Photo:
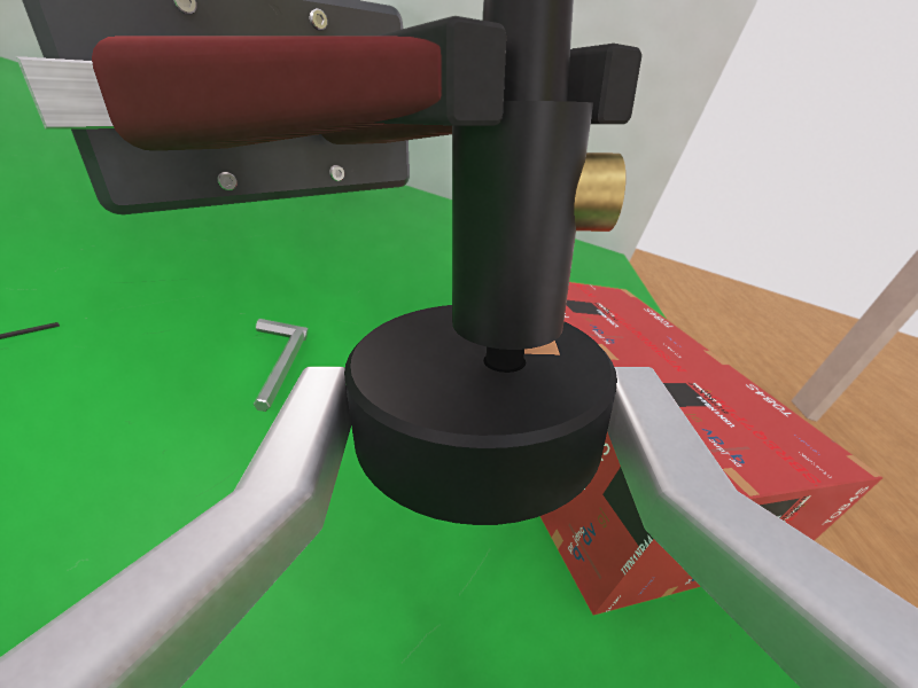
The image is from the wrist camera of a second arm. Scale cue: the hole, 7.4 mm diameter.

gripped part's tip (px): (504, 360)
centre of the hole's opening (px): (504, 361)
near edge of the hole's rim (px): (503, 372)
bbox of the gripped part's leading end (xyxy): [486, 351, 523, 370]
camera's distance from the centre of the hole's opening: 7.5 cm

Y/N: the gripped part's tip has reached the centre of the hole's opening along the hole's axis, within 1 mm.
yes
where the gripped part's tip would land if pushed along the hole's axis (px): (504, 361)
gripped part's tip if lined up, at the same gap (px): (504, 360)

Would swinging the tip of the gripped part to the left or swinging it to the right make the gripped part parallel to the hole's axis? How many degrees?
0.0°

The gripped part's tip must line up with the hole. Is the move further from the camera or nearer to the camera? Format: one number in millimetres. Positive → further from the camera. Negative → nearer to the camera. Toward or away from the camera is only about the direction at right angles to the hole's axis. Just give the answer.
0.0
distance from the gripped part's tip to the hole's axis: 0.0 mm
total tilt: 0.0°
